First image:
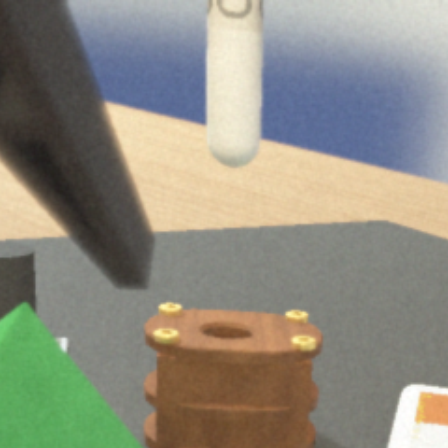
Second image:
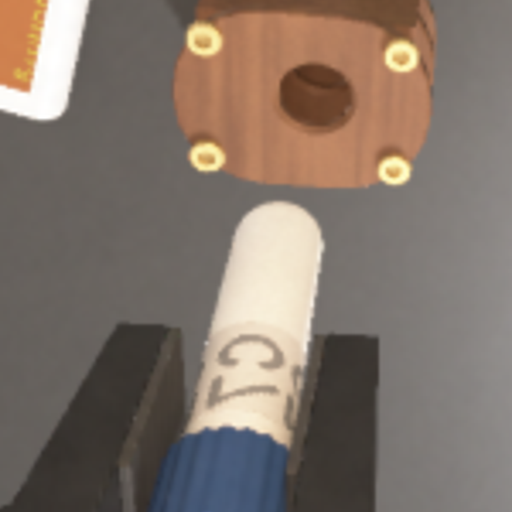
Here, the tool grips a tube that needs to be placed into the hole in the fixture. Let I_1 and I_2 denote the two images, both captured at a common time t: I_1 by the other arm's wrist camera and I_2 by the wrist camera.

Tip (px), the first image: [233, 167]
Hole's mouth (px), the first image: [228, 330]
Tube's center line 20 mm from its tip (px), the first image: [234, 71]
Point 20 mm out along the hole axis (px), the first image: [231, 246]
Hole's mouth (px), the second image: [314, 98]
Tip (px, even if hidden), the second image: [283, 220]
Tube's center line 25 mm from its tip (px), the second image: [258, 341]
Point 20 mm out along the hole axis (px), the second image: [298, 161]
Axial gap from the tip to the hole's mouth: 38.2 mm
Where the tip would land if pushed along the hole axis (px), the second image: [315, 90]
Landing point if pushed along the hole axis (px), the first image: [227, 332]

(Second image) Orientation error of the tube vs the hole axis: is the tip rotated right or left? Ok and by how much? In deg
1° left

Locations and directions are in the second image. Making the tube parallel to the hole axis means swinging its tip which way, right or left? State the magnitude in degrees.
1° right
